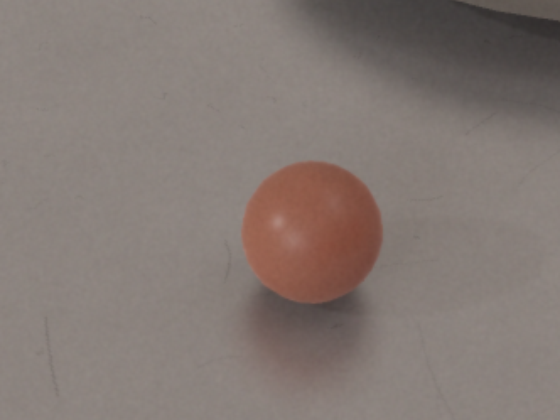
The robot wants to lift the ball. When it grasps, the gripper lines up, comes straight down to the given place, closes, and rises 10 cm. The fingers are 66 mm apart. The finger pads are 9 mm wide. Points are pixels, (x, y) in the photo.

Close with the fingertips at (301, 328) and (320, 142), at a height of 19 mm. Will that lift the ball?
Yes
